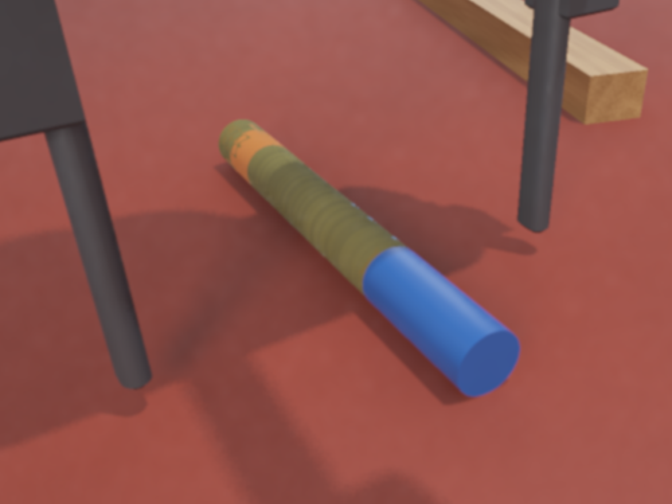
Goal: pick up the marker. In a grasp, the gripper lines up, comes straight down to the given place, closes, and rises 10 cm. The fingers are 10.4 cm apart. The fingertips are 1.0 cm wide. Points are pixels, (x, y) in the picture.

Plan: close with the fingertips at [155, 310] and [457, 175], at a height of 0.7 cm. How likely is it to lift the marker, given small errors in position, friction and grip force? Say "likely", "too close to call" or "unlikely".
too close to call
